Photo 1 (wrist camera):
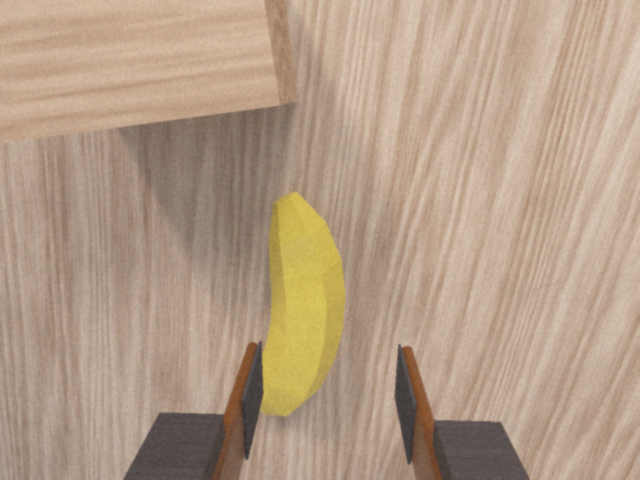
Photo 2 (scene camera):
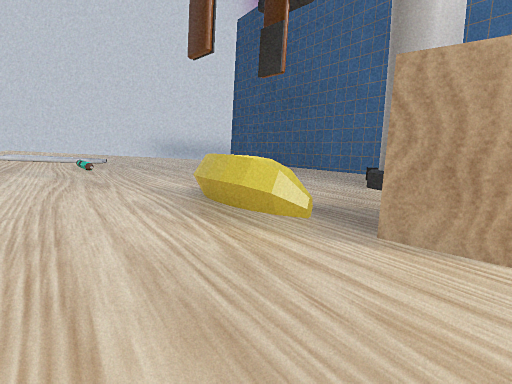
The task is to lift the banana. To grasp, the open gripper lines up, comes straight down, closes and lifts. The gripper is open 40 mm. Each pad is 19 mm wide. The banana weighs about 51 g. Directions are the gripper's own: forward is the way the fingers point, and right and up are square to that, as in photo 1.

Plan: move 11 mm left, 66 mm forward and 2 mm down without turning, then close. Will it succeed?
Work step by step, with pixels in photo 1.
Open fingertips: [260, 282] and [350, 284]
Their height above the table: 6 mm
Way in: clear.
The fingers overlap it by 22 mm from their tips.
Width at the pads: 32 mm
Once gripped, the pads press on it head-on.
Weight: about 51 g
Center of mass: [299, 321], 15 mm horizontally from the middle of where it's gripped
The pads can hold that.
Answer: Yes.
